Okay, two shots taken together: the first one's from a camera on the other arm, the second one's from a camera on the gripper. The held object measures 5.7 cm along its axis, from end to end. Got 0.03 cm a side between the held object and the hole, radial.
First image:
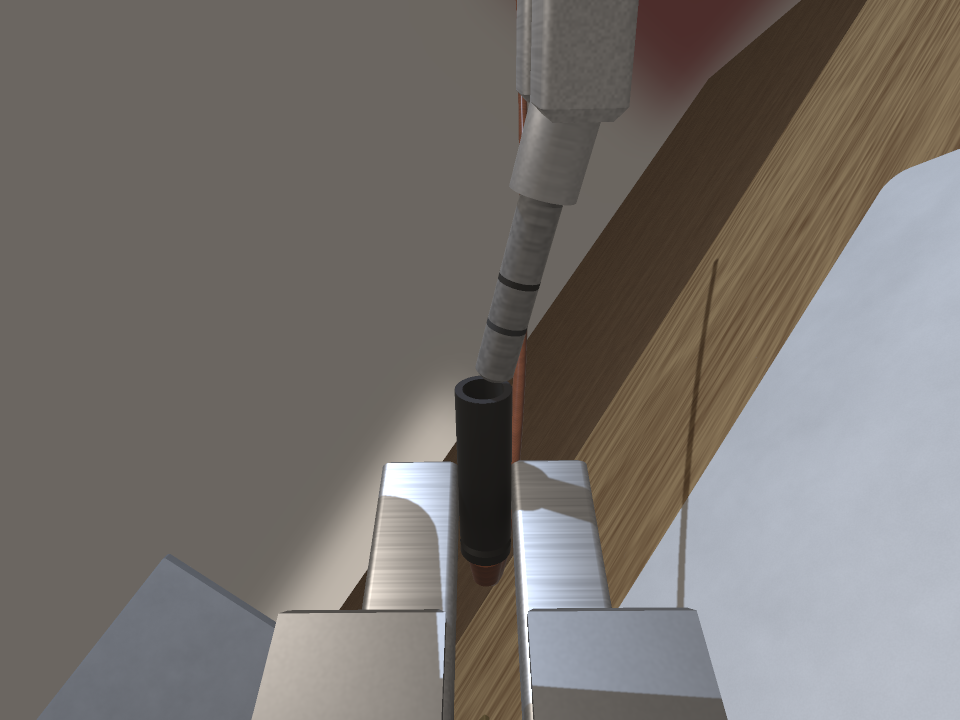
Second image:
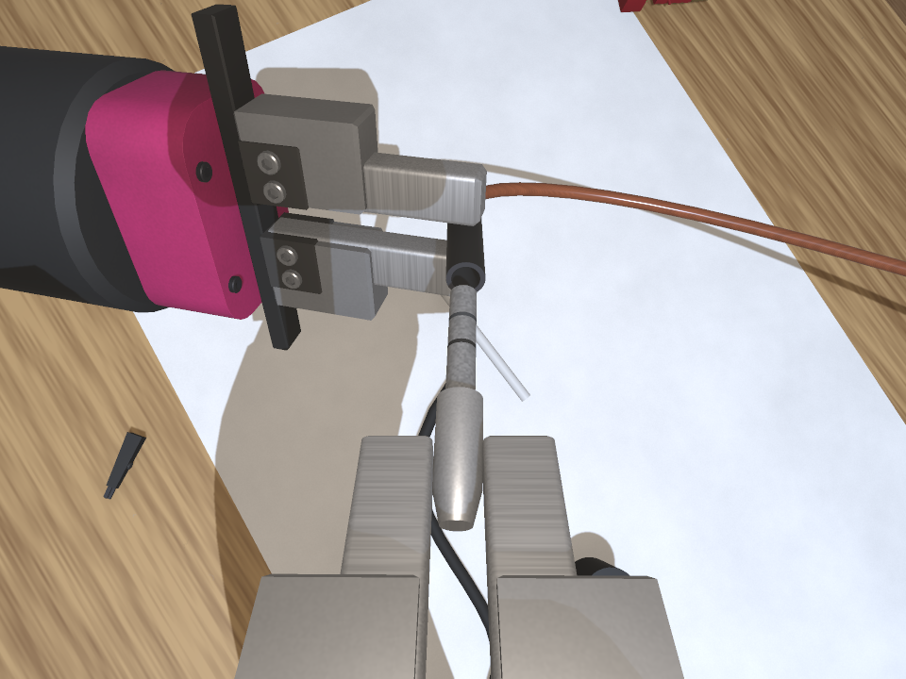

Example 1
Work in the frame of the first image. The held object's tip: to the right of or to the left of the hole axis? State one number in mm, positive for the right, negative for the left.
+2

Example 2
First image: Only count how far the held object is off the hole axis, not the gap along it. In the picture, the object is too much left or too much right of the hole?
Too much right

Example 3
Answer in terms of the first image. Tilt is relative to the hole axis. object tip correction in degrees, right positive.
14

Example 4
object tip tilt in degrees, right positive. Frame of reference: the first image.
-14

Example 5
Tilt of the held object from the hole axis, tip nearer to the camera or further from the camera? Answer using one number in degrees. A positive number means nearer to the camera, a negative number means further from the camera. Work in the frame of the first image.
-1
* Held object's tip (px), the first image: [493, 375]
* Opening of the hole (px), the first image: [483, 389]
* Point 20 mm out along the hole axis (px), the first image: [481, 273]
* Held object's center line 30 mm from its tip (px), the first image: [542, 193]
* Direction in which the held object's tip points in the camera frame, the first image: [-0.22, 0.86, 0.47]
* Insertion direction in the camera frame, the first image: [0.02, 0.89, 0.45]
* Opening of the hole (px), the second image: [465, 278]
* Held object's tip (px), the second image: [463, 290]
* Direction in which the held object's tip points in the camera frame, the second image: [0.04, -0.81, 0.58]
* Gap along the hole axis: 3 mm
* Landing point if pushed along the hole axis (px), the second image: [463, 284]
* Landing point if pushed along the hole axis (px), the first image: [493, 390]

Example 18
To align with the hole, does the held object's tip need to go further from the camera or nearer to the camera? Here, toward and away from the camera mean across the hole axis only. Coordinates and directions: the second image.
Nearer
